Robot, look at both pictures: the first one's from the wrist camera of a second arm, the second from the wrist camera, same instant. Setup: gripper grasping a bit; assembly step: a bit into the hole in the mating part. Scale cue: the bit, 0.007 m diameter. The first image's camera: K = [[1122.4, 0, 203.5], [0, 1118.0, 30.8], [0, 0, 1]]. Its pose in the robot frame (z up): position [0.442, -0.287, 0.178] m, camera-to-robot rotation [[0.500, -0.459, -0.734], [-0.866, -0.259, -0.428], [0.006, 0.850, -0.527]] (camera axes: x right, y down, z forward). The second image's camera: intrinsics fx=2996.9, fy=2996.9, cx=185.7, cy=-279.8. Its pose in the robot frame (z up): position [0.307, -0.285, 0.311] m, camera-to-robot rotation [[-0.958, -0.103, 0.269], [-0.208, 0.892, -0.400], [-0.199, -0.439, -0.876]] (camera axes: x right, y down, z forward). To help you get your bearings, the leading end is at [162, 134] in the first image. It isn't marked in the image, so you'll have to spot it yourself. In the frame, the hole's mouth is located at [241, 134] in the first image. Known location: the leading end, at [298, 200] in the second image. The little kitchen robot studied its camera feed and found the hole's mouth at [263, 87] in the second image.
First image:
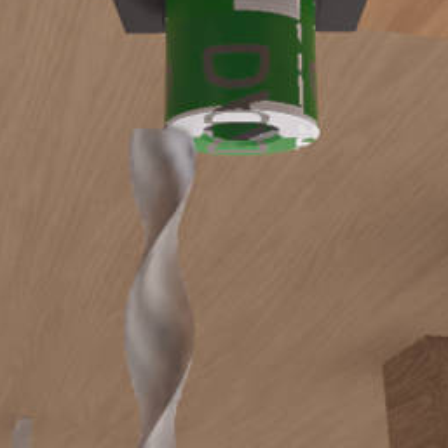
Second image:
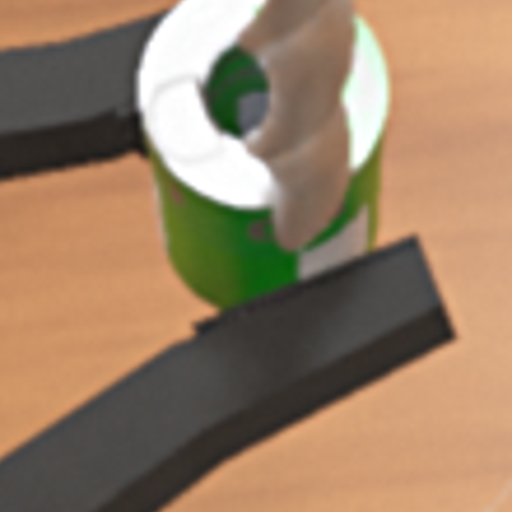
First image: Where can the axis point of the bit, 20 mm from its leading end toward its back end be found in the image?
[159, 329]
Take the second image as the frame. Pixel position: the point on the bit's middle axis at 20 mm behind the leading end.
[296, 83]
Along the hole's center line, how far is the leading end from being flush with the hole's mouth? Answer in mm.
0.1 mm
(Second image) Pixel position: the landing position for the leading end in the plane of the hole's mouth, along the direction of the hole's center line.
[298, 201]
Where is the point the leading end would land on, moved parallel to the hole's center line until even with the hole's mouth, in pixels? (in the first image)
[162, 133]
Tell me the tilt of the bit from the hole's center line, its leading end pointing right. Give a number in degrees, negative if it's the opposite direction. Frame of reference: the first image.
0
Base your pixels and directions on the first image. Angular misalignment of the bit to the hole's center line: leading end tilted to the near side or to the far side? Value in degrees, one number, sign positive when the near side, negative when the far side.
0
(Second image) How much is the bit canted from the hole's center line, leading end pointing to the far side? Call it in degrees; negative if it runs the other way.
0
